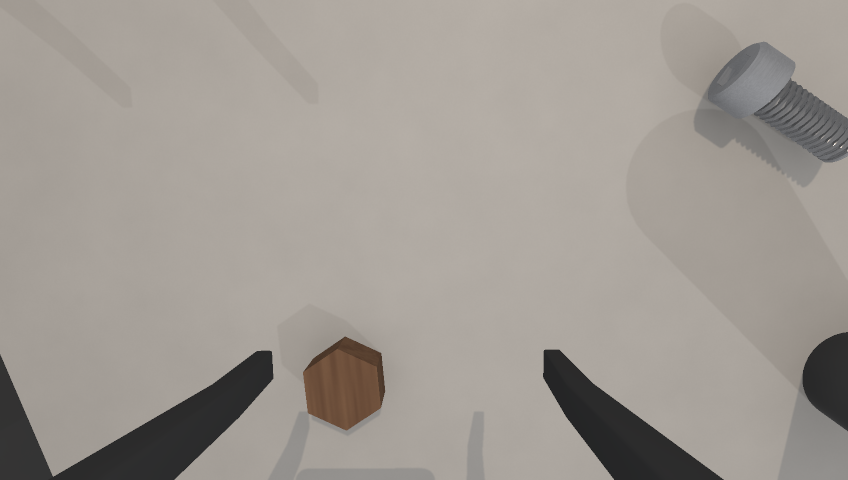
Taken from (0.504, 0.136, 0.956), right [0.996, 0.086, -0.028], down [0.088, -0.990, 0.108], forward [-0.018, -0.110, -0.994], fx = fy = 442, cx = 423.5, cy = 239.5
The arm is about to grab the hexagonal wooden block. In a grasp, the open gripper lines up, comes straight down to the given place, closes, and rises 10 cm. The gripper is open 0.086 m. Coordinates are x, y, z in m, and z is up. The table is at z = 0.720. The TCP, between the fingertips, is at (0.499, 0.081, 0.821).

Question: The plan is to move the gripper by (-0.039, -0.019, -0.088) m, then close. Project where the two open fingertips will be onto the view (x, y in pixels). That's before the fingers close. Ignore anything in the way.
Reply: (260, 327) and (424, 326)

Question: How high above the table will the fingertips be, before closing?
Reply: 0.013 m

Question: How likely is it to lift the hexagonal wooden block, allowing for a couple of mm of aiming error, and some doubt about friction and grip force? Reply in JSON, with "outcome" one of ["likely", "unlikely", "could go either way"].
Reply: {"outcome": "unlikely"}

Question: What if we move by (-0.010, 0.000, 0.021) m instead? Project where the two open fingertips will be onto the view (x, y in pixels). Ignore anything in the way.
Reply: (207, 392) and (524, 392)

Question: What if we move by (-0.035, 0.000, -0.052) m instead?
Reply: (238, 311) and (434, 310)

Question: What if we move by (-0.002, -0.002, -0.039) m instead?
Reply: (301, 332) and (513, 331)

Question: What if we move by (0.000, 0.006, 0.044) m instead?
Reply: (200, 416) and (596, 416)
